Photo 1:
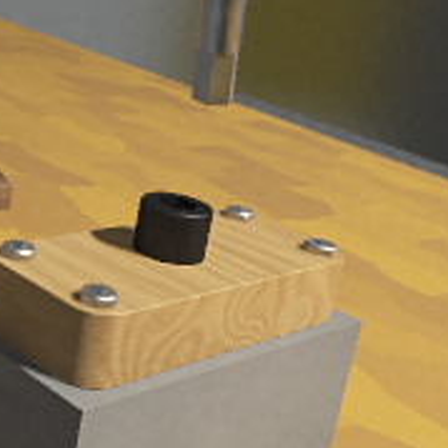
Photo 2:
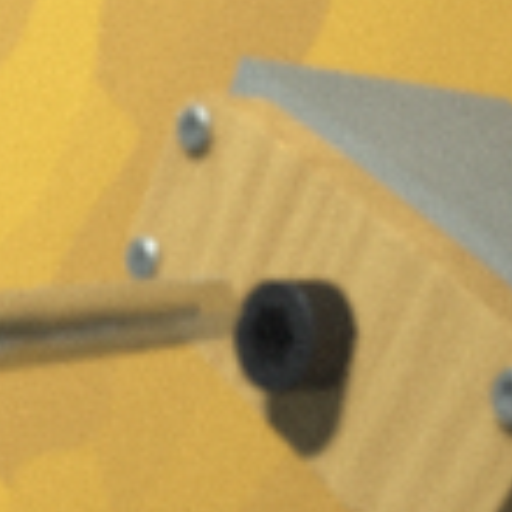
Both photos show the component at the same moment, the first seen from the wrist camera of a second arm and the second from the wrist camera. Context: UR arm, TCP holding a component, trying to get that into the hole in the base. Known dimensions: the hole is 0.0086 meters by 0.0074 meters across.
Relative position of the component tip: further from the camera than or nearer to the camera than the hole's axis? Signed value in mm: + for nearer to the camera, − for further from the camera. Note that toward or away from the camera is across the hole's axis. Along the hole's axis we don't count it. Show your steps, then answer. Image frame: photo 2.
Photo 2: tip at (216, 307), hole at (271, 336)
Photo 1: tip at (211, 100), hole at (177, 203)
Let g be the gap along the axis, d the offset away from photo 2's camera, and s the offset downward in photo 2
s ≈ -3.5 mm
In photo 2 it looks 6.6 mm out along the axis: 0.64 g + 0.77 d + 0.01 s = 6.6
In photo 1 it looks 19.4 mm out along the axis: 0.96 g + 0.28 d + 0.02 s = 19.4
Solving: g = 23.5 mm, d = -10.9 mm
So: 10.9
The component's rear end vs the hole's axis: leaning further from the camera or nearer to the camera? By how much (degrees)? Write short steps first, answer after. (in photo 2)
Tip at (216, 307)
30 mm back along its center line: (66, 324)
If it were straight, that would be at (28, 307)
The difference has a component of 34.9 px nearer to the camera
At about 6.29 px/mm, that's 34.9 / 6.29 = 5.5 mm
Its rear end leans asin(5.5 / 30) = 11° that way, so its tip points further from the camera
So: 11 deg nearer
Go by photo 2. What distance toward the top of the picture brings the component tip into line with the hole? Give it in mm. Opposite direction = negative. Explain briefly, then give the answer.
Tip at (216, 307), hole at (271, 336)
Gap along the axis ≈ 23.4 mm
Pushed straight in, it lands at (333, 306)
Its miss has a component of 28.7 px toward the top of the picture
Scale that way ≈ 8.14 px/mm
Offset = 28.7 / 8.14 = 3.5 mm
So: -3.5
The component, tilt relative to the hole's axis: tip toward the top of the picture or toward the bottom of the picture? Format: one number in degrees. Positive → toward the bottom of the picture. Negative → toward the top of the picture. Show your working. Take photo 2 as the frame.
Tip at (216, 307)
30 mm back along its center line: (66, 324)
If it were straight, that would be at (28, 307)
The difference has a component of 17.2 px toward the bottom of the picture
At about 10.08 px/mm, that's 17.2 / 10.08 = 1.7 mm
Its rear end leans asin(1.7 / 30) = 3° that way, so its tip points toward the top of the picture
So: -3
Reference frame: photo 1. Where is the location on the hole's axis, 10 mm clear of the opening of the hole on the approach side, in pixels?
(186, 154)
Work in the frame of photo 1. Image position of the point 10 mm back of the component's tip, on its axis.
(217, 47)
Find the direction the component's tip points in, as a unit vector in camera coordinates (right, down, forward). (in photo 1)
[-0.02, 0.91, 0.41]
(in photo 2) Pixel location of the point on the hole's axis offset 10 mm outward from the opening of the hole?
(223, 337)
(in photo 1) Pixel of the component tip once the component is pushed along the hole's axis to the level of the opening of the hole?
(188, 222)
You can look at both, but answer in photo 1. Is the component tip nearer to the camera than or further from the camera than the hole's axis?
nearer
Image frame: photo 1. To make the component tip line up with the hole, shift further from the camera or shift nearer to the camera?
further
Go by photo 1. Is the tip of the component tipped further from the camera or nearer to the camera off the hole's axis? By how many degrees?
10 deg further
